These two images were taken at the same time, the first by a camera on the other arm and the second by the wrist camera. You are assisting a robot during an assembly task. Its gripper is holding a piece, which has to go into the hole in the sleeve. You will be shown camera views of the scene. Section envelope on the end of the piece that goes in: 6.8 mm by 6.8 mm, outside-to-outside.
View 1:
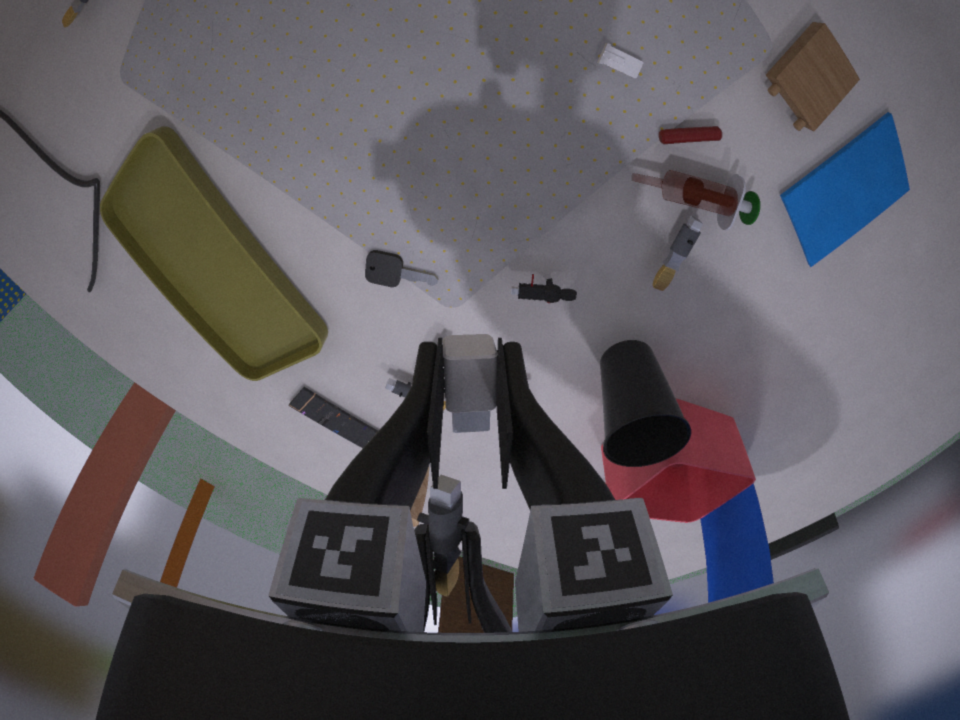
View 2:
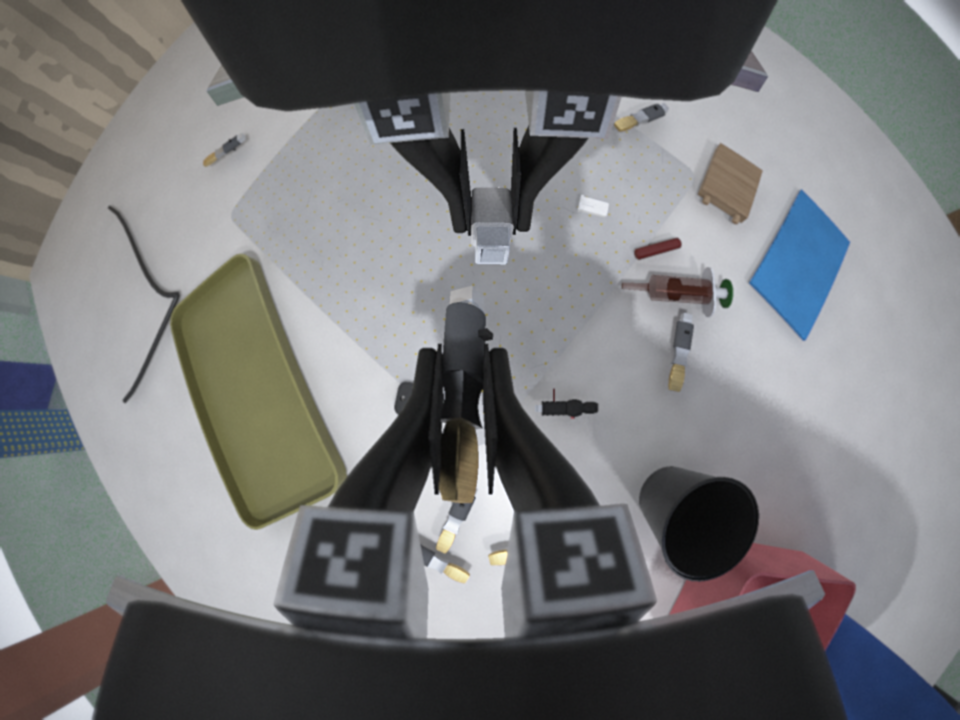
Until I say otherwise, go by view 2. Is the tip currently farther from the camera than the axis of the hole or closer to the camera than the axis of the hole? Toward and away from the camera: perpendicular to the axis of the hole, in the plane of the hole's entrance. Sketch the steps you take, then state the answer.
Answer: View 2: tip at (467, 294), hole at (492, 256)
View 1: tip at (445, 483), hole at (470, 421)
Let g be the gap along the axis, d the offset away from view 2's camera, and s the offset to the right in view 2
s ≈ -7.5 mm
In view 2 it looks 10.3 mm out along the axis: 0.83 g + 0.56 d + 0.02 s = 10.3
In view 1 it looks 18.2 mm out along the axis: 0.8 g - 0.6 d - 0.01 s = 18.2
Solving: g = 17.4 mm, d = -7.1 mm
So: closer
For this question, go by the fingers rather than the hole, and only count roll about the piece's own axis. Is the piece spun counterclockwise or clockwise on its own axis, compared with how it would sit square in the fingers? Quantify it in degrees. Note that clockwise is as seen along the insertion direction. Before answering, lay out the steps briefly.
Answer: Across its tip, its midline runs from (456, 296) to (478, 291)
Square in the fingers, that would run from (455, 293) to (479, 294)
So it's rolled about 29° counterclockwise
So: 29° counterclockwise
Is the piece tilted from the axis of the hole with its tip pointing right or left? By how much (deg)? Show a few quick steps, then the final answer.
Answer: Tip at (467, 294)
50 mm back along its center line: (458, 479)
If it were straight, that would be at (468, 480)
The difference has a component of 9.1 px left
At about 4.25 px/mm, that's 9.1 / 4.25 = 2.1 mm
Its rear end leans asin(2.1 / 50) = 2° that way, so its tip points right
So: 2° right
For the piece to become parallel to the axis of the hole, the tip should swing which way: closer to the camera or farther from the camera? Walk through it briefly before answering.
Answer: If it were straight, the piece would be seen about 61° from end-on
It's seen about 57° from end-on
Its rear end leans 61 - 57 = 4° closer to the camera, so its tip points farther from the camera
So: closer
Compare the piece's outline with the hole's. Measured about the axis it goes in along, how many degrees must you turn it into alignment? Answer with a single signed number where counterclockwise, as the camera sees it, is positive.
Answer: -29 degrees
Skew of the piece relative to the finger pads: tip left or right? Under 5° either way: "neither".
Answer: neither
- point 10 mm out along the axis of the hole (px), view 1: (470, 448)
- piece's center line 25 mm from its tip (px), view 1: (446, 538)
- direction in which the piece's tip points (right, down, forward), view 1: [0.04, -0.91, -0.41]
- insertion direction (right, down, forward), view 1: [0.00, -0.88, -0.48]
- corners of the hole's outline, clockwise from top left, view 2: (481, 249), (505, 249), (503, 262), (480, 262)
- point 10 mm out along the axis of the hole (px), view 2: (493, 283)
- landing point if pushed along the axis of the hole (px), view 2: (467, 243)
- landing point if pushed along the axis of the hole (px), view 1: (442, 438)
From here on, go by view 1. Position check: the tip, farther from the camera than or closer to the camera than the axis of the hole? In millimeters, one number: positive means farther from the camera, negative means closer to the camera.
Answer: -6.9
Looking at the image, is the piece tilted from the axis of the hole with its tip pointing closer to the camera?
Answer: no
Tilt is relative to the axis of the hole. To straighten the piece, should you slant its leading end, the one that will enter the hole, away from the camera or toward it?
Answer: toward
